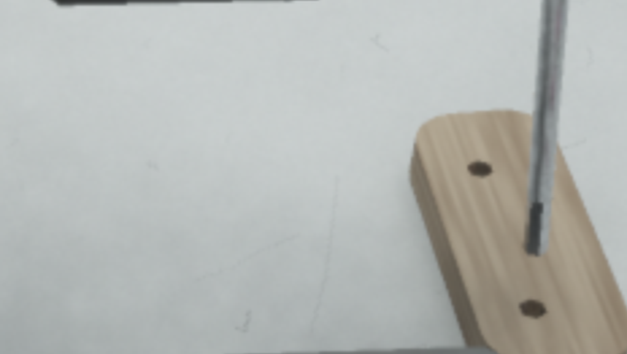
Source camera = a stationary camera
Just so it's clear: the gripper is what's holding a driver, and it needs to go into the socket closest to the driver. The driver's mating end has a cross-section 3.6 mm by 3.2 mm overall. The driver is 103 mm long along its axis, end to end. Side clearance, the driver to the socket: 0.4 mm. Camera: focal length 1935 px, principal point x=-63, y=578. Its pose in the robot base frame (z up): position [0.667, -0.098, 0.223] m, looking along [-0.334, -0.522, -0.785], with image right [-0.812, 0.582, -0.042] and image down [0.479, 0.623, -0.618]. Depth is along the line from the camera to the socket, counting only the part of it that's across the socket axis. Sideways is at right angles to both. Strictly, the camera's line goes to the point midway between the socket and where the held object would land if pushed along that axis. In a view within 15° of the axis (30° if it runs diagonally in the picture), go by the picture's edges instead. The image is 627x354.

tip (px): x=535, y=250
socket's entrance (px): x=532, y=308
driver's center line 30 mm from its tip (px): x=549, y=77
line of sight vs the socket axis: 48 degrees
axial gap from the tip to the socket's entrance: 8.7 mm
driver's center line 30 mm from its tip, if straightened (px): x=578, y=89
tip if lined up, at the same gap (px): x=544, y=266
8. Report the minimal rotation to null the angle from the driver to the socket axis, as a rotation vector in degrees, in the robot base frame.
[-9, -1, 0]
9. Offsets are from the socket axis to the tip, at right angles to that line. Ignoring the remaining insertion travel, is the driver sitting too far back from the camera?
Yes.
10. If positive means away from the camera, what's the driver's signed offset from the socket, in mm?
+3.1 mm
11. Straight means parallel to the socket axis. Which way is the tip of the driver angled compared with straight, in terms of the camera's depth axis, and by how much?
Toward the camera, 4°
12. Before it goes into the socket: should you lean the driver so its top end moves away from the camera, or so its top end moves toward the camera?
toward
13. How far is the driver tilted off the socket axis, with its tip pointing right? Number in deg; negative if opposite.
8
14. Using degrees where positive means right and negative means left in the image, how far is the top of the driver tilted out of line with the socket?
-8°
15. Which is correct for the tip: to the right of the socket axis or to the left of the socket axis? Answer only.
left
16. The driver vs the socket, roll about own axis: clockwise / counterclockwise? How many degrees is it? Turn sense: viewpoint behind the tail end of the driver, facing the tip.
Unclear from this view: somewhere between 27 degrees clockwise and 12 degrees counterclockwise. I'd look again from closer, or from another side.
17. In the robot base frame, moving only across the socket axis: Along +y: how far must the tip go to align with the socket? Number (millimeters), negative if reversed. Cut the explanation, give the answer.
3.3
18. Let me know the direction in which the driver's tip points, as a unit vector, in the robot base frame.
[-0.03, 0.16, -0.99]
